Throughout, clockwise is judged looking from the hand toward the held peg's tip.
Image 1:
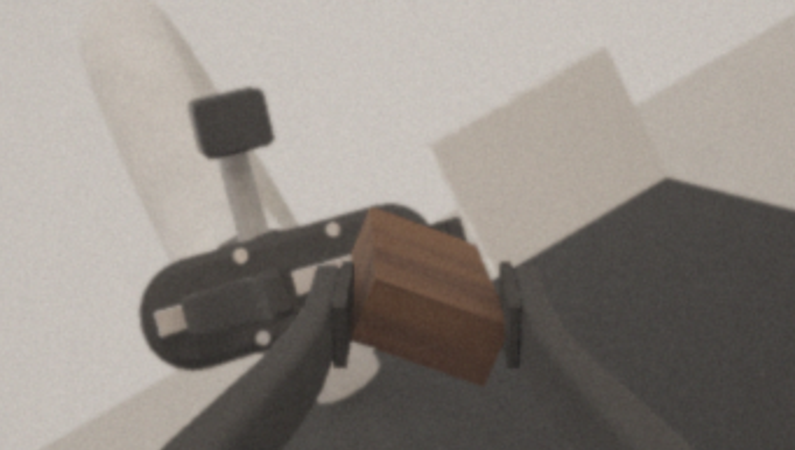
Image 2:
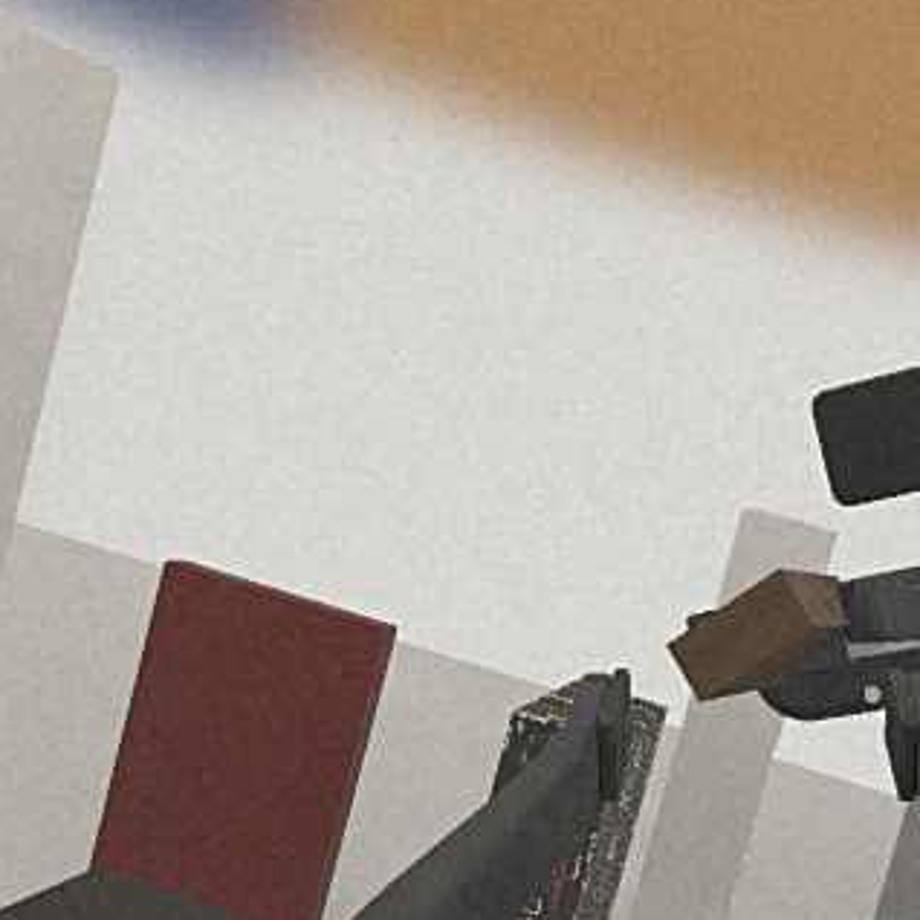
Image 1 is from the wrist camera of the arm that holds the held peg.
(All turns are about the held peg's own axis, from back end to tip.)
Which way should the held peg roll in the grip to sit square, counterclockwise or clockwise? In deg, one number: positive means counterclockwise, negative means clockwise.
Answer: 22
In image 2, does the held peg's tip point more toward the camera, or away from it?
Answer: toward
